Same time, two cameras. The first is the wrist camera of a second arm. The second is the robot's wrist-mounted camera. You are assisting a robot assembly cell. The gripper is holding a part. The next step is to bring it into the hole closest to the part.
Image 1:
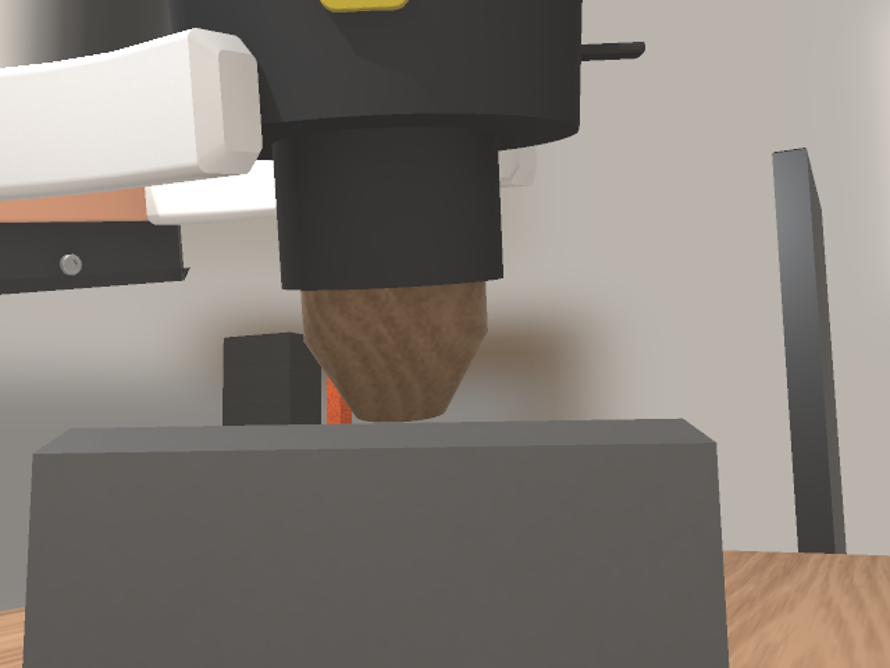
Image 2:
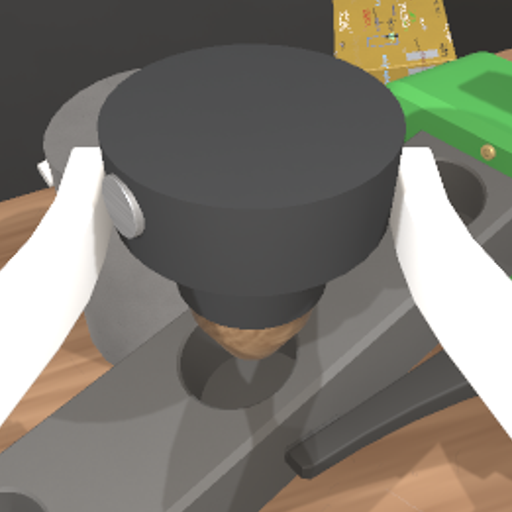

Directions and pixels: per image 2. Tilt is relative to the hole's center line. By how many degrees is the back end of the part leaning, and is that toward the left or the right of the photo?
13°, toward the right.

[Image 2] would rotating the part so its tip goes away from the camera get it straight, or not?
yes

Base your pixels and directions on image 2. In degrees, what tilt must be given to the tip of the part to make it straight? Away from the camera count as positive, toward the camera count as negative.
+3°

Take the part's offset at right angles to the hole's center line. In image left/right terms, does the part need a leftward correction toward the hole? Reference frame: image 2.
Yes
